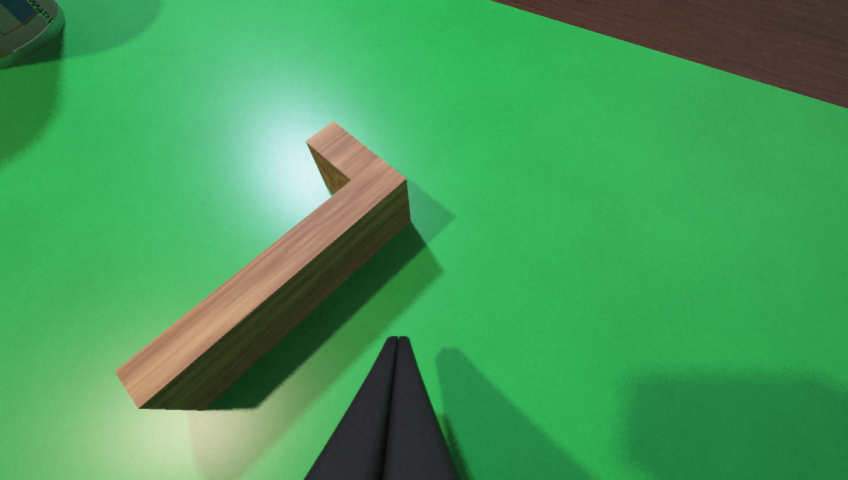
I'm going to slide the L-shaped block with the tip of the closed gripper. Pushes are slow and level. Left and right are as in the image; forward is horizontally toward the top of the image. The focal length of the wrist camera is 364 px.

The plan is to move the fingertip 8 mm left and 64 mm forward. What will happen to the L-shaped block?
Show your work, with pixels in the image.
The push goes from [398, 341] to [383, 178].
In the image, it goes mostly up.
The center of mass is at [306, 255]. Projected to the push's height, it's at [299, 245].
The push's line passes right of the center of mass.
Pushing up, right of the center of mass, turns it counterclockwise.
Answer: It slides, and turns counterclockwise by about 10° (seen from above).
